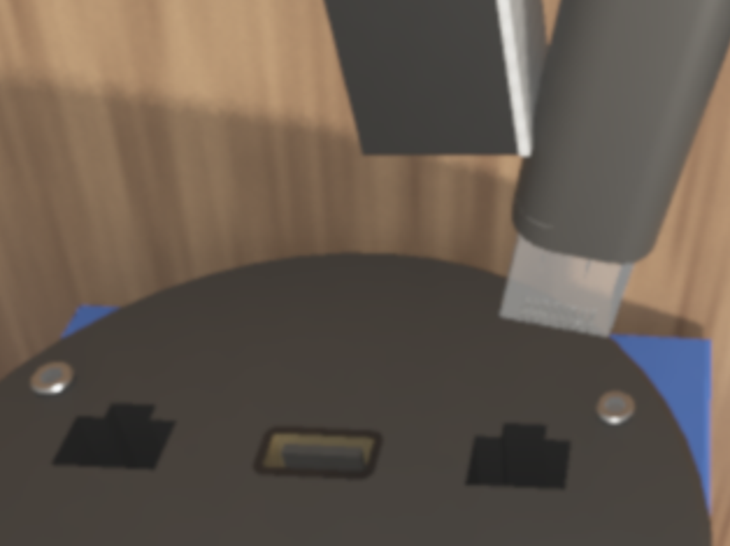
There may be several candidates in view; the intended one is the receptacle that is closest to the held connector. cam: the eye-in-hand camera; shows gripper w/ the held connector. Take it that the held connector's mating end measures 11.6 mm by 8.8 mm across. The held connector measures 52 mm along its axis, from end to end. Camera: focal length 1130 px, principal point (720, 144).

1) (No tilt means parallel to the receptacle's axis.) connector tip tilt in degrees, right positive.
-11.1

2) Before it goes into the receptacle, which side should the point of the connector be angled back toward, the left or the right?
It should be angled back toward the right.

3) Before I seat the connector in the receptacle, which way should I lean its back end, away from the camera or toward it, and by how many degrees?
Away from the camera, by 4.2 degrees.

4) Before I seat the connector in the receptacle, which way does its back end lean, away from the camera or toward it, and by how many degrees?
Toward the camera, by 4.2 degrees.

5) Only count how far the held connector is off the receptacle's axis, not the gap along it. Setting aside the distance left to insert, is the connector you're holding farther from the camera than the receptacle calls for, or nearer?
Nearer

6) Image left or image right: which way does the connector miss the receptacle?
Image right

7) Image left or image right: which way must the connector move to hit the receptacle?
Image left
